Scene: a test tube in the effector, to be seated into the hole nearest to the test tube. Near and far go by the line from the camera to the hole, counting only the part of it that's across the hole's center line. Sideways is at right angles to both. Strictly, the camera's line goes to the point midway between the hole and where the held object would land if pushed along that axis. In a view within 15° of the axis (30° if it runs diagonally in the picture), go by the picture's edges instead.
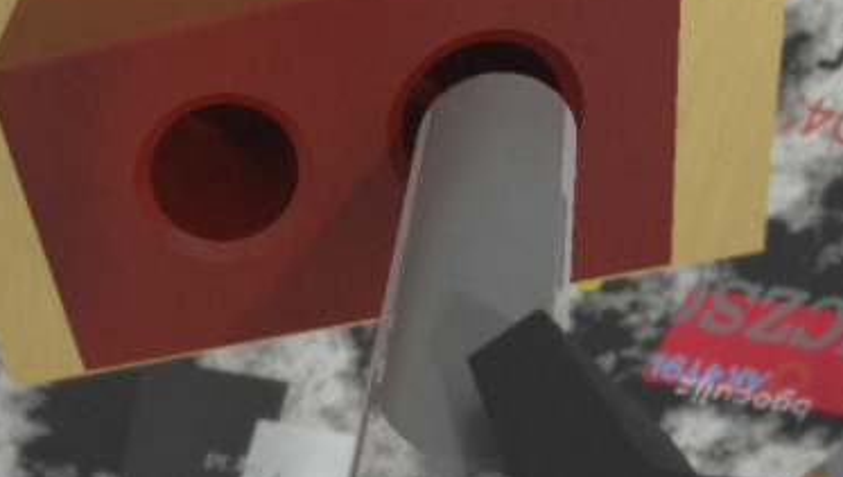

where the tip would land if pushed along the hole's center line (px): [492, 130]
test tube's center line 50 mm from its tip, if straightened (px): [597, 374]
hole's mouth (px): [483, 125]
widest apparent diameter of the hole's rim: 171 px
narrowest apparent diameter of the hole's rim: 142 px
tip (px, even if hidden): [495, 138]
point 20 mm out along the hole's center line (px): [514, 200]
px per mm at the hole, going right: 8.9
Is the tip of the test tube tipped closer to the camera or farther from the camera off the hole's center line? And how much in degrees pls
closer, 2 degrees
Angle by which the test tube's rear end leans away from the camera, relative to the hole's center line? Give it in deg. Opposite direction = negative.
2
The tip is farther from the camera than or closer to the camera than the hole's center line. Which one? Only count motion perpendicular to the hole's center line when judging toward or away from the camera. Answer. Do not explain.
farther
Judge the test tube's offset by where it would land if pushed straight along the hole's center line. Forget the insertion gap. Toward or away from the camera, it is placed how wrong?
Too far away from the camera
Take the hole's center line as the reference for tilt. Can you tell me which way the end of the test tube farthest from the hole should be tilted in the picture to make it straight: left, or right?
Right
